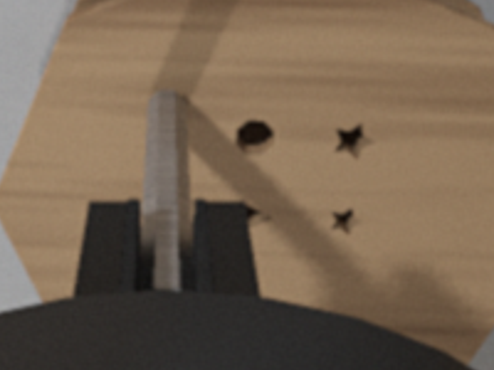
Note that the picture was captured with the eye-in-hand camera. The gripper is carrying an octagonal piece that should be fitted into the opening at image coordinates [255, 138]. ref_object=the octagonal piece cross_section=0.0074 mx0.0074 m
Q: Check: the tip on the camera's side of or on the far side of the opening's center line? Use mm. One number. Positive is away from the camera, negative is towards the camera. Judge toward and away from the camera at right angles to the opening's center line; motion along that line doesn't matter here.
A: -7.7

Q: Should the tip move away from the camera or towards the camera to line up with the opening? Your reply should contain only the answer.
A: away

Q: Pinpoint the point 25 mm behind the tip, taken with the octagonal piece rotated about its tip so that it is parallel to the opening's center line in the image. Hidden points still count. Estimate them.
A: [158, 172]

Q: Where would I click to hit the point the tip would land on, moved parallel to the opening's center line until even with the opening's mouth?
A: [167, 102]

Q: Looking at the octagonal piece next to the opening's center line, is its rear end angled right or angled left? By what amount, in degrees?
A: 3 degrees right

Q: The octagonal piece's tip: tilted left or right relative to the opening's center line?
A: left

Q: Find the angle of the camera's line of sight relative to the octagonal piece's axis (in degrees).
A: 27

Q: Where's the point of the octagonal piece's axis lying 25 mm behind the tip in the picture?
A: [166, 175]

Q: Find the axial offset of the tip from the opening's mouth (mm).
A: 1.8

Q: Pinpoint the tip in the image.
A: [166, 106]
